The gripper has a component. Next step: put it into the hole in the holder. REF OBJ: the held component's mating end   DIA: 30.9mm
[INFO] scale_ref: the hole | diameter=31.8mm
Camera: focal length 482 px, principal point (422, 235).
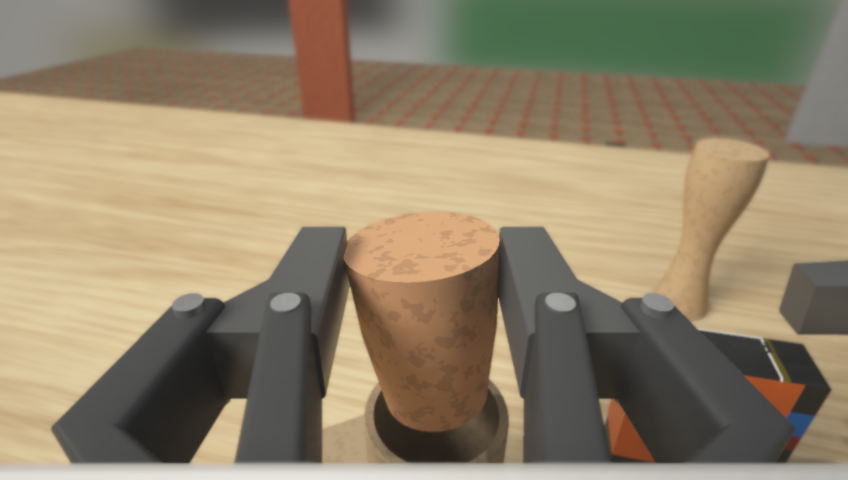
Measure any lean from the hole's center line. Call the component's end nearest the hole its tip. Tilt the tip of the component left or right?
Left
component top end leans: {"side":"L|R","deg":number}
{"side":"L","deg":5}
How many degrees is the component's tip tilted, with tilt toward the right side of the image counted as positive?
5°
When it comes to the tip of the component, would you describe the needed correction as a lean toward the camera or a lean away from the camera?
Away
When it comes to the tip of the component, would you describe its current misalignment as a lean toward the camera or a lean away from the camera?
Toward
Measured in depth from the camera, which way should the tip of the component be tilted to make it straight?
Away from the camera
